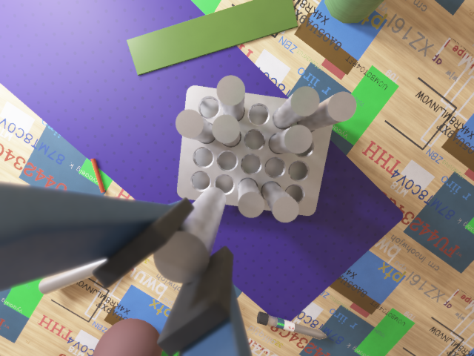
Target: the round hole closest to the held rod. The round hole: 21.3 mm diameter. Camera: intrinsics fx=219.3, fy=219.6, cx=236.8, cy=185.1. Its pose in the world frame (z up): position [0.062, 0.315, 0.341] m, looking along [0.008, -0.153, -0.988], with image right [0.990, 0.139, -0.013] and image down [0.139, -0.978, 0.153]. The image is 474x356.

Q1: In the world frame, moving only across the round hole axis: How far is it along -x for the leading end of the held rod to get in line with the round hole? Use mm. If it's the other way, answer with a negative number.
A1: -3.6
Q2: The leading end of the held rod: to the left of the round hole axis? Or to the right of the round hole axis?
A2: Left
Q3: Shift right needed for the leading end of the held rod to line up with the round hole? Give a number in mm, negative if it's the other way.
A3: +3.9
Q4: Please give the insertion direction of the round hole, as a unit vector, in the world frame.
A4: [0.00, 0.00, -1.00]
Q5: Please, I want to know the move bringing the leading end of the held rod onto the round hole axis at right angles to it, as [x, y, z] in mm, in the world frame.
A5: [3.6, 2.6, 0.0]
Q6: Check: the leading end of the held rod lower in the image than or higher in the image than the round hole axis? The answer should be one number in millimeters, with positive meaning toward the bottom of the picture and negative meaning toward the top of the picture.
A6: +2.0
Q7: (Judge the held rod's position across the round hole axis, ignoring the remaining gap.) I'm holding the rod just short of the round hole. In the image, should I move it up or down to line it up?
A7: up
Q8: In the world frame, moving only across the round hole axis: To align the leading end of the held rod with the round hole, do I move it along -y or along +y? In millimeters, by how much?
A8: +y, 2.6 mm
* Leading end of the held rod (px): [213, 199]
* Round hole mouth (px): [224, 184]
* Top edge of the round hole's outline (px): [224, 175]
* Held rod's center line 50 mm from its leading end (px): [203, 216]
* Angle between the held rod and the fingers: 0.0°
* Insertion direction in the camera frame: [0.01, -0.15, 0.99]
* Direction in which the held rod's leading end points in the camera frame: [0.01, -0.15, 0.99]
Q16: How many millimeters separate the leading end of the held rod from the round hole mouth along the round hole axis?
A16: Can't tell exactly when looking along the axis: roughly 56 to 82 mm. A look from the side would help.
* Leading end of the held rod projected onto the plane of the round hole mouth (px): [220, 186]
